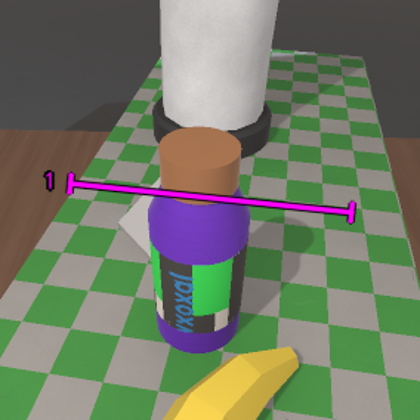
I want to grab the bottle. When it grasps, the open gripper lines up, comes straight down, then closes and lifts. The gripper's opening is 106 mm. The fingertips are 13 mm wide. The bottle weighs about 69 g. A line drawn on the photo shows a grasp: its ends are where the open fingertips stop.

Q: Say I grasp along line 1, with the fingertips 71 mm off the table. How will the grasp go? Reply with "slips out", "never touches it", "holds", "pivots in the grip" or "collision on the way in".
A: holds
